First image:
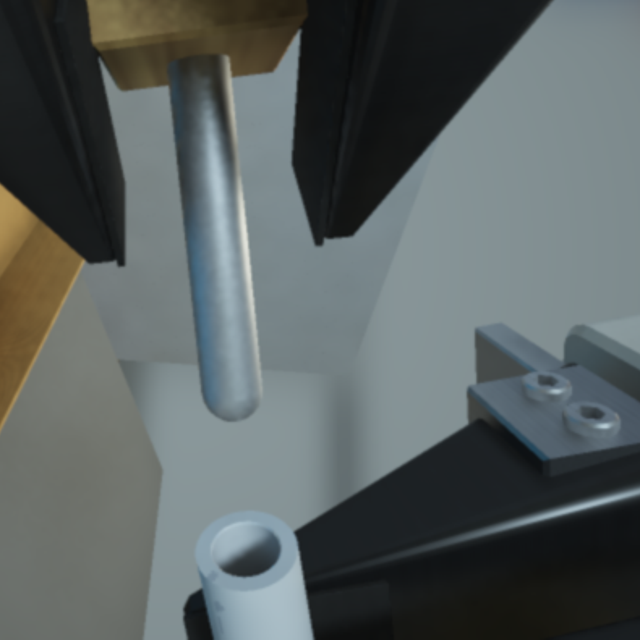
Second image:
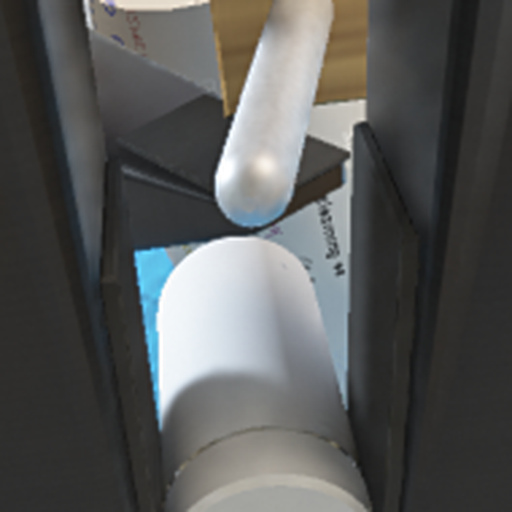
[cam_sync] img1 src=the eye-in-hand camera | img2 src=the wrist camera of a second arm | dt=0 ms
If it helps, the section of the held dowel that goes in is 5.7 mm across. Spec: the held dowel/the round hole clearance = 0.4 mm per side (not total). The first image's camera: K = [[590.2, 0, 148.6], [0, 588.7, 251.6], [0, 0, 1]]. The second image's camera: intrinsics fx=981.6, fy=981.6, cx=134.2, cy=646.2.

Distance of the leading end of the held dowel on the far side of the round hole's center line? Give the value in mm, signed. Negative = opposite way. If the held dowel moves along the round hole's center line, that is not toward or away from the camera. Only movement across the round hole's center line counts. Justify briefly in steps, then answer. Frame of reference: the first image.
The first image: tip at [234, 419], round hole at [245, 547]
The second image: tip at [248, 204], round hole at [236, 314]
Let g be the gap along the axis, d the offset away from the first image's camera, and s the offset to the right in the first image
s ≈ 1.3 mm
In the first image it looks 10.7 mm out along the axis: 0.72 g + 0.69 d - 0.01 s = 10.7
In the second image it looks 1.9 mm across the axis (right is positive): 1.0 d + 0.01 s = 1.9
Solving: g = 13.1 mm, d = 1.9 mm
=> 1.9
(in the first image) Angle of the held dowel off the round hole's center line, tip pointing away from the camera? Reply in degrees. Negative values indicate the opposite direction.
-13
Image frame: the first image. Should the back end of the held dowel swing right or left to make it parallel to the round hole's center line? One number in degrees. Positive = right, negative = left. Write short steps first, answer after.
Tip at [234, 419]
30 mm back along its center line: [201, 96]
If it were straight, that would be at [172, 95]
The difference has a component of 30.6 px right
At about 11.86 px/mm, that's 30.6 / 11.86 = 2.6 mm
Its back end leans asin(2.6 / 30) = 5° that way, so its tip points left
=> -5
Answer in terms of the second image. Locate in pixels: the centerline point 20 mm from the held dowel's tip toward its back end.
[283, 78]
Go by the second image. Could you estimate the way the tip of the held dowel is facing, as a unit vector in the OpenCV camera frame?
[-0.21, 0.78, -0.58]
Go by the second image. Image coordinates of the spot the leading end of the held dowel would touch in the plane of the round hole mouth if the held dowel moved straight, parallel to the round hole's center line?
[264, 289]
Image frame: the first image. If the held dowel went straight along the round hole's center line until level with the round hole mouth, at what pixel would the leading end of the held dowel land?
[256, 531]
